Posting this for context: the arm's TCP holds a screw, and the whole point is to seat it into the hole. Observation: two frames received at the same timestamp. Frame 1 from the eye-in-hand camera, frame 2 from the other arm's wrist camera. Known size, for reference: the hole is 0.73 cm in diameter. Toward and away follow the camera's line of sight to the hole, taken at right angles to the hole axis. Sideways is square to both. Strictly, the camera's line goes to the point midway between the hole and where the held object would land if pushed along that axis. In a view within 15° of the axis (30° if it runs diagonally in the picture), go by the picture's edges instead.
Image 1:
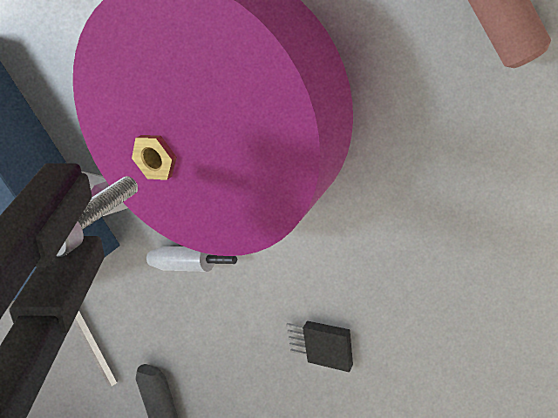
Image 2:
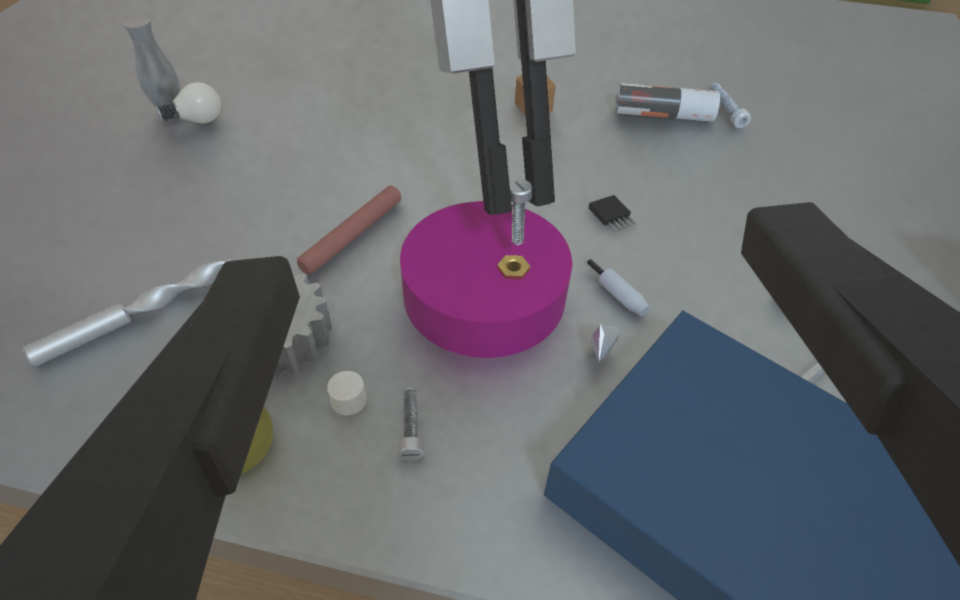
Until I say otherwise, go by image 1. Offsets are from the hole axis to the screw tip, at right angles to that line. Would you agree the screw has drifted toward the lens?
Yes
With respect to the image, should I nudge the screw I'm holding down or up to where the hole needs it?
up
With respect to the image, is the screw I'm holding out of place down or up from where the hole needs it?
down
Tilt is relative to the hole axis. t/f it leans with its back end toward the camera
true
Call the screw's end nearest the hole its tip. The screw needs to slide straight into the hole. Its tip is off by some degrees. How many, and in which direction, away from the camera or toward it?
3 degrees, away from the camera.
